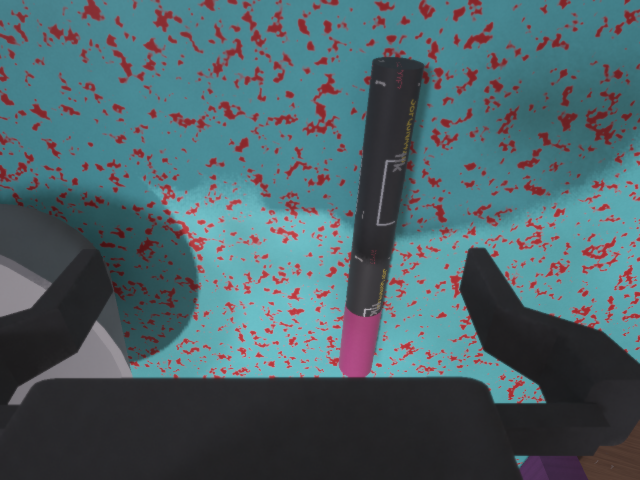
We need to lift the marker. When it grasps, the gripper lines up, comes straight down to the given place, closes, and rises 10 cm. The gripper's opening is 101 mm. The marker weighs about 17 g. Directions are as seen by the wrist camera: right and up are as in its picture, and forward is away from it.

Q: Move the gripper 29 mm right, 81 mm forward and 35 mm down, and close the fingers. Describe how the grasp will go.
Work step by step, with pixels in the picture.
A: Open fingertips: [252, 333] and [469, 332]
Their height above the table: 6 mm
Way in: clear.
The fingers overlap it by 10 mm from their tips.
Width at the pads: 16 mm
Once gripped, the pads press on it head-on.
Weight: about 17 g
Center of mass: [371, 248], 50 mm horizontally from the middle of where it's gripped
The pads can hold that.
Answer: It's held firmly, and lifts cleanly.
